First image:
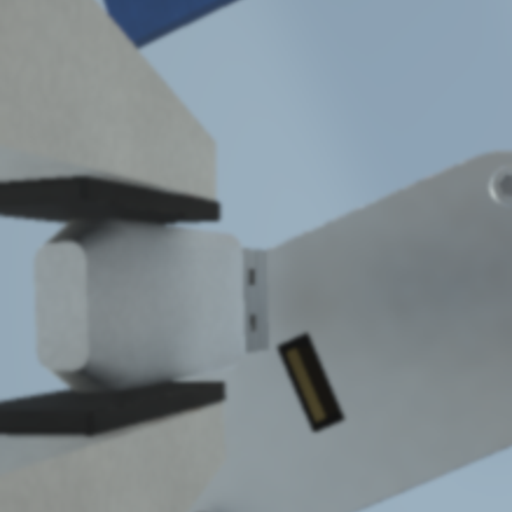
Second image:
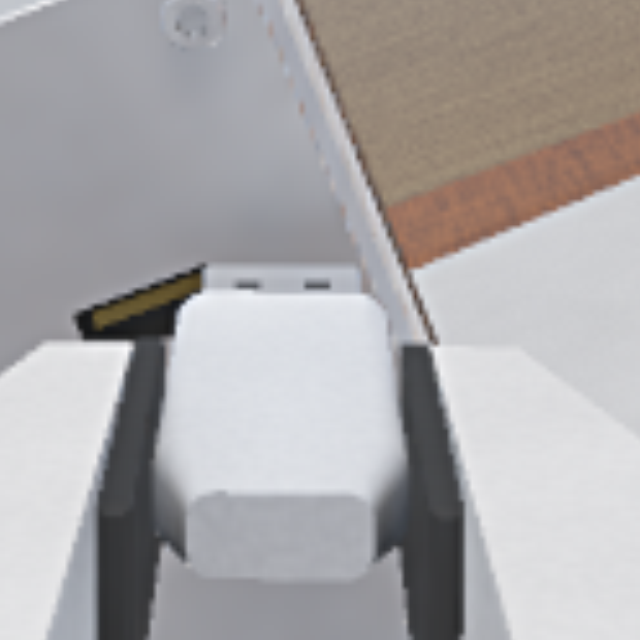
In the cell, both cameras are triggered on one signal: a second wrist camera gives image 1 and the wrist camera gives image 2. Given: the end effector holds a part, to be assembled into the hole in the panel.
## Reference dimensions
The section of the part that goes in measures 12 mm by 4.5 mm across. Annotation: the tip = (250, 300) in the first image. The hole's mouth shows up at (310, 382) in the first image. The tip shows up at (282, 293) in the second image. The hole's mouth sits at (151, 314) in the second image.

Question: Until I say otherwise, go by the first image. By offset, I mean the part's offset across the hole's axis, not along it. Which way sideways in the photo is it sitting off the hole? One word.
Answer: left

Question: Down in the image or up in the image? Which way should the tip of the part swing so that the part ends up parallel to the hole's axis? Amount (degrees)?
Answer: 0.5 degrees down

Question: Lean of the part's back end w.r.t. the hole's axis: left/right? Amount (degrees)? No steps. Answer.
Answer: 3.3 degrees left

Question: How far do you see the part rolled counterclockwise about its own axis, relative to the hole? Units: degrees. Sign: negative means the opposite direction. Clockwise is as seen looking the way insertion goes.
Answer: -21.7

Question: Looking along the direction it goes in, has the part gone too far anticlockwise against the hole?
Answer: No

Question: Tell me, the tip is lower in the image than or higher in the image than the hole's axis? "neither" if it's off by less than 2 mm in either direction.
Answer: Higher

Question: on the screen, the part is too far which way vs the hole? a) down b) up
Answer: b
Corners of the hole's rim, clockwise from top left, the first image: (275, 345), (308, 331), (346, 419), (313, 434)
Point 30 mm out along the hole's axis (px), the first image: (243, 403)
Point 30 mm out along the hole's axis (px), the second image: (127, 466)
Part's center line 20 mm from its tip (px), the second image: (281, 375)
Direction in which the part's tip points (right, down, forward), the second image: [0.01, -0.13, 0.99]
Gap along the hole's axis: 9 mm
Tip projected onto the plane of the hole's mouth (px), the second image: (281, 256)
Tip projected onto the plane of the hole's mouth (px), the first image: (270, 300)

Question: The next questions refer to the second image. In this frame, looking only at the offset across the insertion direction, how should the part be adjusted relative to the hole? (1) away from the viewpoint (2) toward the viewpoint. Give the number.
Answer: 1

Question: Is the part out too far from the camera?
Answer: No
